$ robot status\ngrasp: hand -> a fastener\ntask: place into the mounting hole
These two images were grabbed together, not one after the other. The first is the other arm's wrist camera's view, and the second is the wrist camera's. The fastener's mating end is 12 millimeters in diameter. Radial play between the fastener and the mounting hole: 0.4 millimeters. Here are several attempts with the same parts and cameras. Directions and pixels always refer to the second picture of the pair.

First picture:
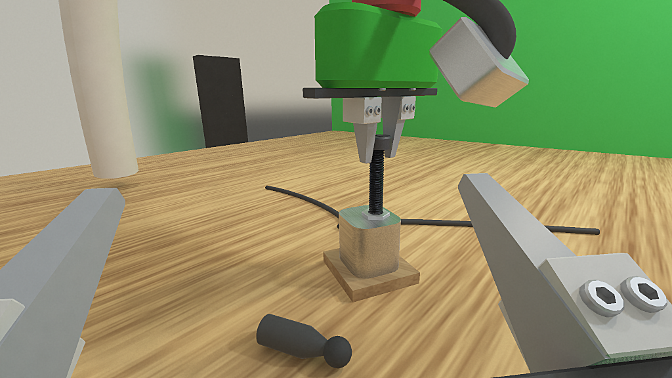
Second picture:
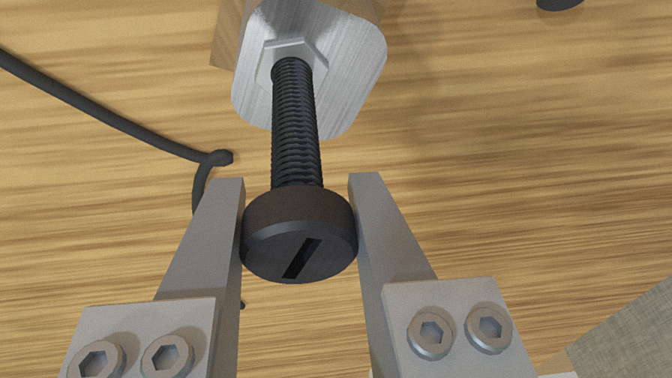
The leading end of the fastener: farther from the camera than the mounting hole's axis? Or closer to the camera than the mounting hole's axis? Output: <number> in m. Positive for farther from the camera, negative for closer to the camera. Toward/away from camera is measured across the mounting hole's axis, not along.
-0.0002
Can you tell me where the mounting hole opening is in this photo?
(291, 75)
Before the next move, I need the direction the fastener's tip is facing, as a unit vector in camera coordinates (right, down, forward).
[-0.11, -0.76, 0.64]

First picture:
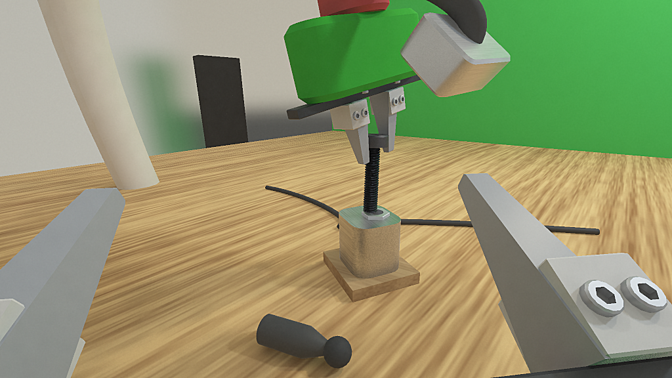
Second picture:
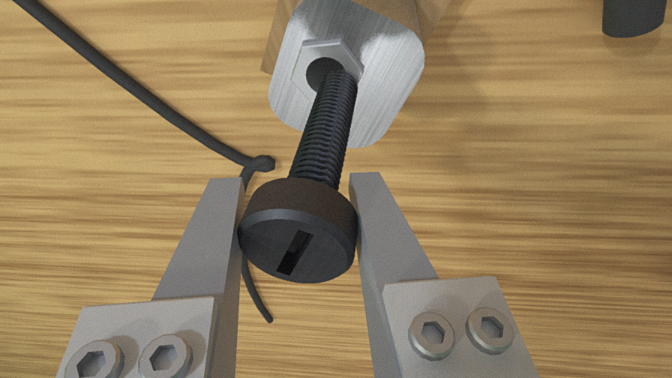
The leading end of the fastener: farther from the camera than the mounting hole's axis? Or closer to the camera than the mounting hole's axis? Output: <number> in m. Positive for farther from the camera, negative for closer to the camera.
0.0019
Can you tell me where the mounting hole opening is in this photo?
(326, 76)
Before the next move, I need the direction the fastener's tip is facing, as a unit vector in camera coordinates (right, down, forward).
[0.14, -0.69, 0.71]
